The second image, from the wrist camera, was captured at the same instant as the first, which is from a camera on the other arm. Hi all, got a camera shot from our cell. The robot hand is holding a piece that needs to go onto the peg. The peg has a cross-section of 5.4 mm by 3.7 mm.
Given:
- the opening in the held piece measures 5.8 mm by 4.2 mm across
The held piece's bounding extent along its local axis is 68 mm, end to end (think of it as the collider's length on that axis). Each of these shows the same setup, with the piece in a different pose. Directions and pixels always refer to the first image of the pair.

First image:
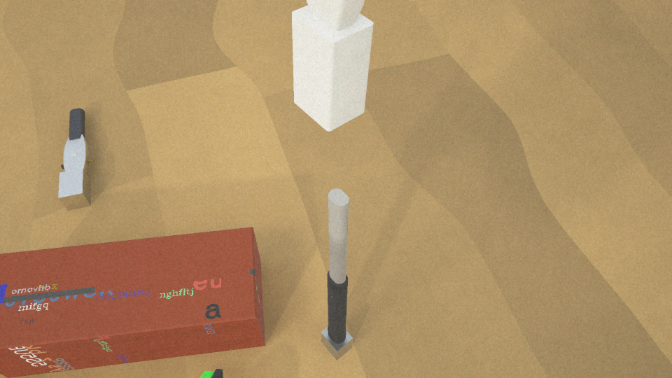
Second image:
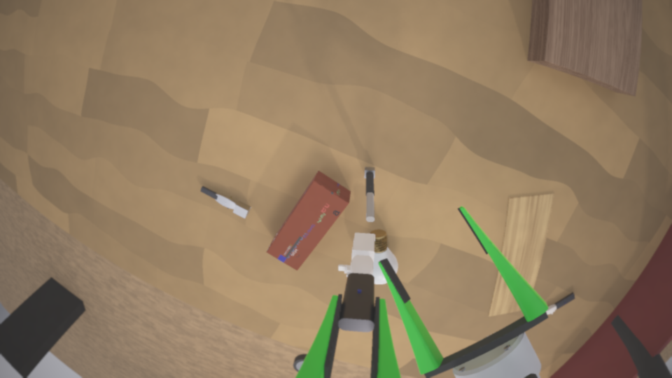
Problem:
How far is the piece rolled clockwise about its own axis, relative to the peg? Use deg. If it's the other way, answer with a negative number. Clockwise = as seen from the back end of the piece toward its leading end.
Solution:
0
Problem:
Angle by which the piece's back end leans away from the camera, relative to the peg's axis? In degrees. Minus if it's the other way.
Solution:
4
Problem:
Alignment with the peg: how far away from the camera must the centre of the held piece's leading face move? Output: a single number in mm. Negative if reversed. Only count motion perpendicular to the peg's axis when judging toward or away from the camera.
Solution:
-2.8
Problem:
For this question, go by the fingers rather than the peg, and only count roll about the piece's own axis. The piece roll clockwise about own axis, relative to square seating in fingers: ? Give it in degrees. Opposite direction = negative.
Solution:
0
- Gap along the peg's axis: 26.2 mm

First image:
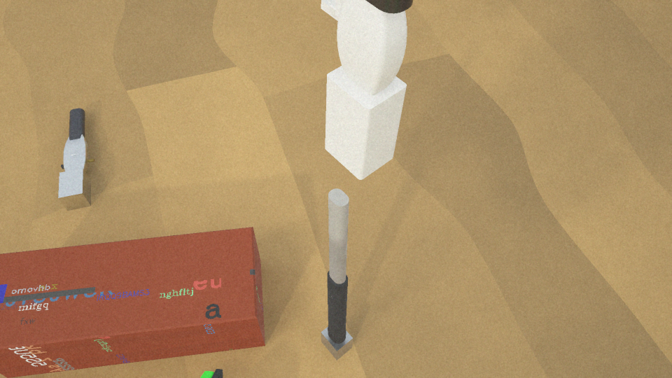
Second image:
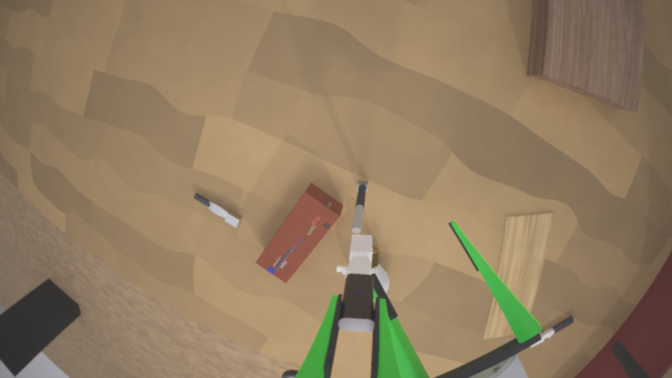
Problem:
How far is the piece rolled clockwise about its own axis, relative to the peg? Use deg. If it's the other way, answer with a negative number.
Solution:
-1
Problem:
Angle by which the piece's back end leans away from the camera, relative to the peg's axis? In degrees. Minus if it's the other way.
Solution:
0
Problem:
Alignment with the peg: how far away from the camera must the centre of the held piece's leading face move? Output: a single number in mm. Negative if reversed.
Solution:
1.7
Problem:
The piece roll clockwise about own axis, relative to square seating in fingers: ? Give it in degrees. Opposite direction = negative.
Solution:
0
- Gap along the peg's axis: 17.9 mm
